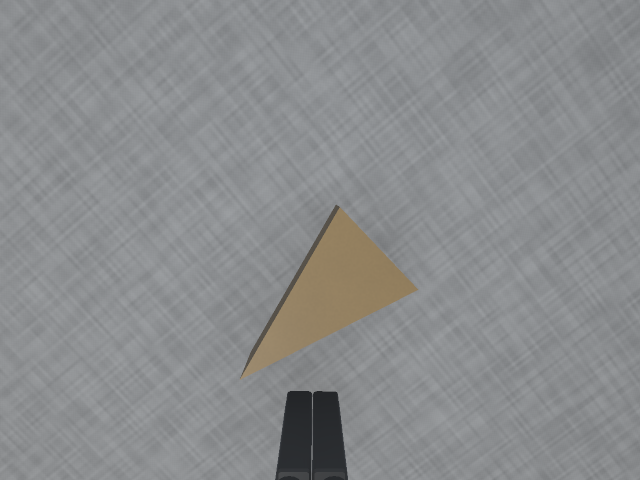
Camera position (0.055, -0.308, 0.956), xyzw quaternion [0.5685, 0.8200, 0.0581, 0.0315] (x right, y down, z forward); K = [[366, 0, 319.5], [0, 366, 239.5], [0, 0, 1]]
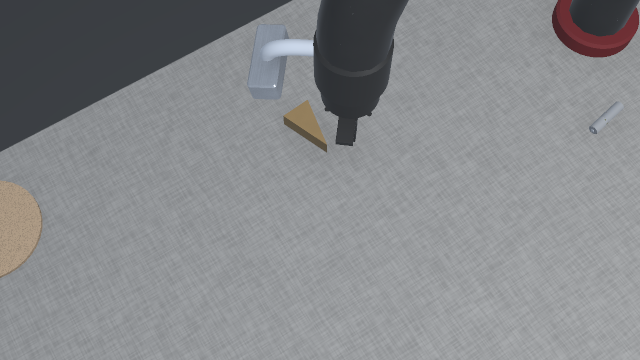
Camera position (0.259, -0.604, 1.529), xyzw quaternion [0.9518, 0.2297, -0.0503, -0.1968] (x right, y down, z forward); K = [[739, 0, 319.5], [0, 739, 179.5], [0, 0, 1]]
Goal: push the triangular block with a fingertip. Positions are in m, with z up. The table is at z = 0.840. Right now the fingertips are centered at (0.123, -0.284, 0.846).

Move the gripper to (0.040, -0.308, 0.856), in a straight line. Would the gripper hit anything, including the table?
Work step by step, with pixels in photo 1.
Path of the gripper's tip: (312, 415) to (336, 139)
Height above the table: 0.006 m to 0.016 m
After 0.019 m, a finger hits the triangular block at (293, 338).
Answer: Yes

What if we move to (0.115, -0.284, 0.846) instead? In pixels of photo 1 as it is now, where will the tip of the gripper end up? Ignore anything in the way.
(320, 394)
